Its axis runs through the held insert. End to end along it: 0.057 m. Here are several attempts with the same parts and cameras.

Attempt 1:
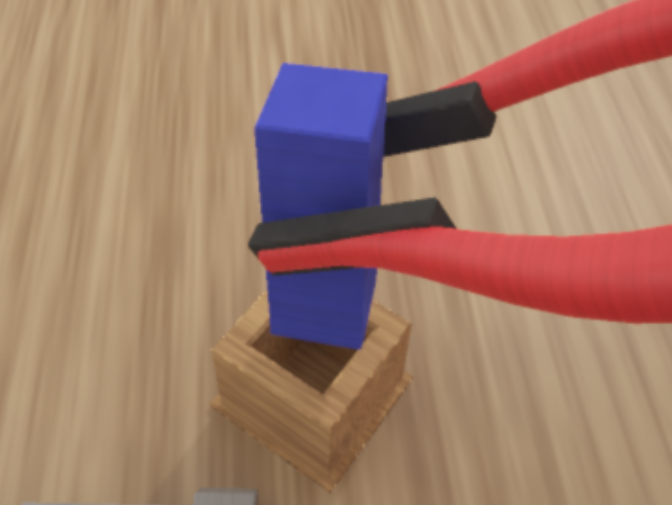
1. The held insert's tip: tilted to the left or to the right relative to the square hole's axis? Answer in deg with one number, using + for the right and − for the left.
1
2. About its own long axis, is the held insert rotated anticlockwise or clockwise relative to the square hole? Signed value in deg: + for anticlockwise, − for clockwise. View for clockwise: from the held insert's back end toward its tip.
23
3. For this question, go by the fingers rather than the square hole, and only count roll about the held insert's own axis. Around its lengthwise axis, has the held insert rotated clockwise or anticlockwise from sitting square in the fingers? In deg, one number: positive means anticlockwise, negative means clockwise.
8
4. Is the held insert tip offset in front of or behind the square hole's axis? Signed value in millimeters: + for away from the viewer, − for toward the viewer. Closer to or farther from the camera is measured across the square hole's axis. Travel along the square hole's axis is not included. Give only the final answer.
-1.9
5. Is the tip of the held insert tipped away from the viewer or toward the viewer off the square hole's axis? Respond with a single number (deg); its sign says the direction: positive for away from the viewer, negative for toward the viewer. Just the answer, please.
-7
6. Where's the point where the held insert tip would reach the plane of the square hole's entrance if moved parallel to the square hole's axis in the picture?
(324, 343)
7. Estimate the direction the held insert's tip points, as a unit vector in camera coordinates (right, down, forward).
[0.04, 0.73, 0.68]

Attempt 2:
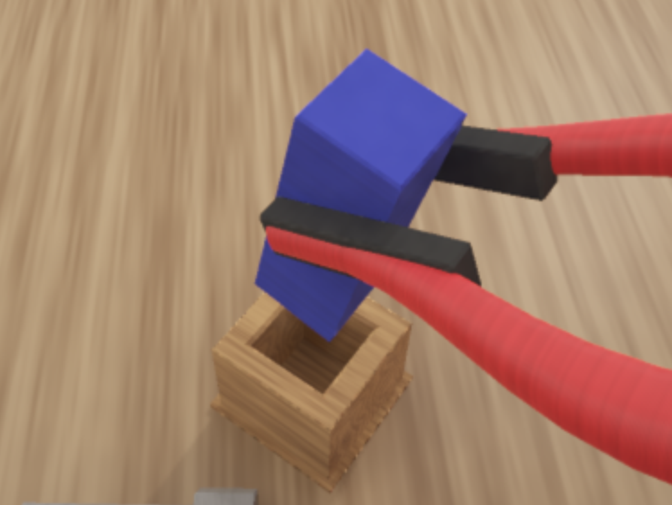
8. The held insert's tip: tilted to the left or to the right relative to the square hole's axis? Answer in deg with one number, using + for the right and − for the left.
-10
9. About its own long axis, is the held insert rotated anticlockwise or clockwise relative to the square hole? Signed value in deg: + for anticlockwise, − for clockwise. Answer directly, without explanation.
0
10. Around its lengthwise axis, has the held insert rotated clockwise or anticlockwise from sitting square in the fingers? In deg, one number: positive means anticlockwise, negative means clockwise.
0
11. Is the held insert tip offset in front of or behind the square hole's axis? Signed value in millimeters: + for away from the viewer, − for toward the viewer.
-2.1
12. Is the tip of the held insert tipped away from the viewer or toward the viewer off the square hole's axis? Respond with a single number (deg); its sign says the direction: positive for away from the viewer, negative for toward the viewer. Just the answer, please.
7
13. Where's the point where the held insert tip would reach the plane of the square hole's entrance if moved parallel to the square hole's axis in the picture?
(318, 343)
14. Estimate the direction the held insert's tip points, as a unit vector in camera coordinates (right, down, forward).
[-0.14, 0.54, 0.83]

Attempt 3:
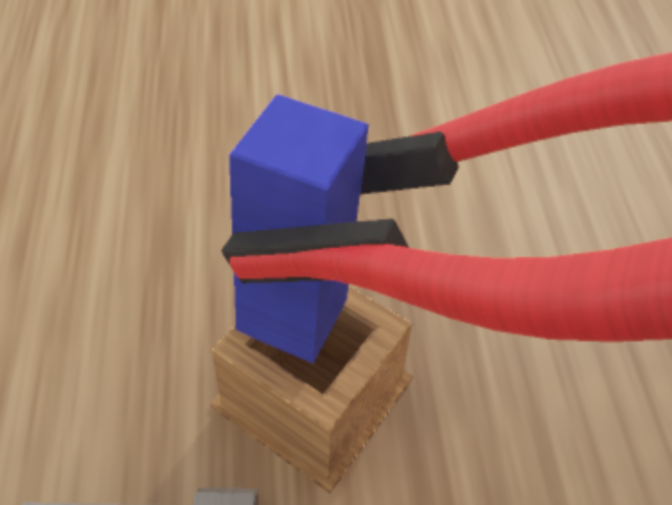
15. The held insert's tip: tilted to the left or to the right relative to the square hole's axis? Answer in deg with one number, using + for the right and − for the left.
-2
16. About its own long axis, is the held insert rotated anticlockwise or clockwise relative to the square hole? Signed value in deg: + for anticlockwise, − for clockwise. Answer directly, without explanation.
11
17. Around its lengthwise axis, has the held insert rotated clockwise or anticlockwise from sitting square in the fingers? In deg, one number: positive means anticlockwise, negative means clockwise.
0
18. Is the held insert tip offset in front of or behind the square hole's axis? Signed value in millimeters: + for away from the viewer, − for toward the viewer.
3.4
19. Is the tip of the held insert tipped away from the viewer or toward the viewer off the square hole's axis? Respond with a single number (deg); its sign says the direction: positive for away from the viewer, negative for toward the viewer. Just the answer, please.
-3
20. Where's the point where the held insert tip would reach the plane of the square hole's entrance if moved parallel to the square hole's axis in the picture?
(292, 323)
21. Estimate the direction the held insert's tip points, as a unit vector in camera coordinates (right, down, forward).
[-0.02, 0.69, 0.72]

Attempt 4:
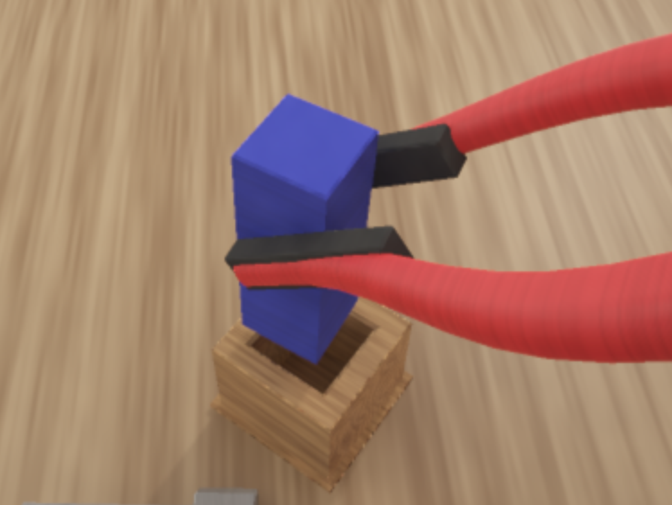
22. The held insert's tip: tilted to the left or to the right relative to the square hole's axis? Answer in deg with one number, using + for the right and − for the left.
-2
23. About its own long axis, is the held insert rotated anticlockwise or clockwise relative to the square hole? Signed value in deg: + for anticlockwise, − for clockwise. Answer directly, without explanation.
6
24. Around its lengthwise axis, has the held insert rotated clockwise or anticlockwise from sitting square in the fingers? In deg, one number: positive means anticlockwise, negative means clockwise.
-5
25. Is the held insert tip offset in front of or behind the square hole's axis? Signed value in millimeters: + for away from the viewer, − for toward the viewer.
2.5
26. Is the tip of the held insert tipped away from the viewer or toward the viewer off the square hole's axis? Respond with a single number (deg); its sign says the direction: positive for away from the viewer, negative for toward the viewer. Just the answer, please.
0
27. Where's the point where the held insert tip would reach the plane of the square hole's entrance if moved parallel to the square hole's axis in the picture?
(300, 326)
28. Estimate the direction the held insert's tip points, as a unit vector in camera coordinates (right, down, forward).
[0.00, 0.66, 0.75]
